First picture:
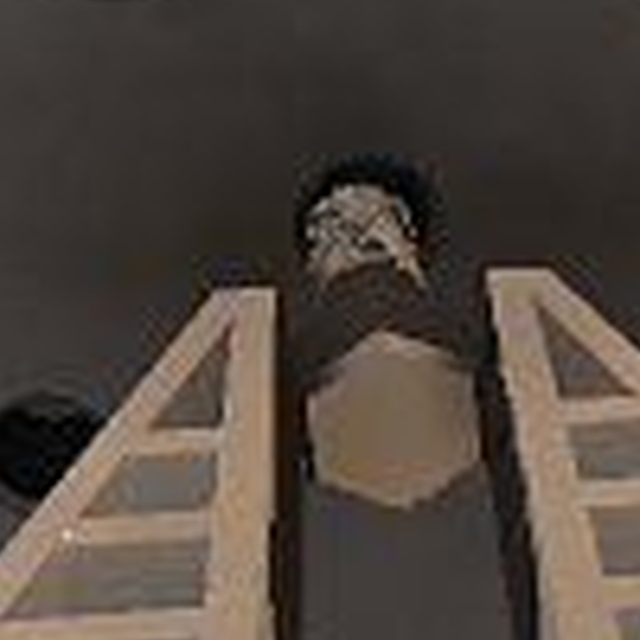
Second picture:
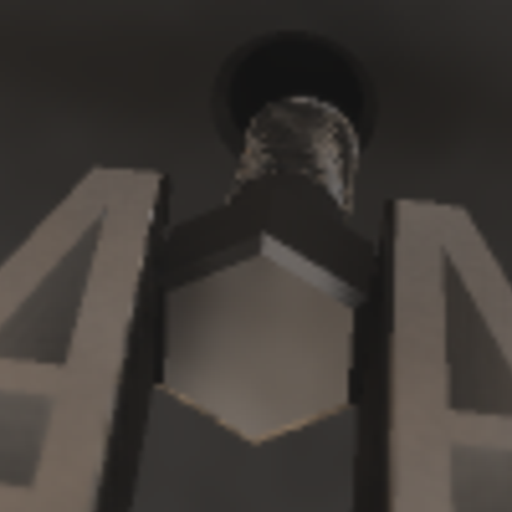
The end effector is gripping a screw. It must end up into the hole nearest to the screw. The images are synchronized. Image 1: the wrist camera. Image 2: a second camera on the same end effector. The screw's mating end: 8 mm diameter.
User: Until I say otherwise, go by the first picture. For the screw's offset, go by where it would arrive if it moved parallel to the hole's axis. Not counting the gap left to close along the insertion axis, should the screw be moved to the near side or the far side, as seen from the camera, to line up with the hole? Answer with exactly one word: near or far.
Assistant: far
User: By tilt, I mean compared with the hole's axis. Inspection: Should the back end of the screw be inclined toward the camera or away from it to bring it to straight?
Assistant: The back end should be inclined 2° toward the camera.
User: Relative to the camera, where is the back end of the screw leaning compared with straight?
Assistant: Away from the camera
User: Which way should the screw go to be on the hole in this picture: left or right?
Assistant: right
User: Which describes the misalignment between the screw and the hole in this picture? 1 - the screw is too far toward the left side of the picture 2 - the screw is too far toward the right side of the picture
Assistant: 1
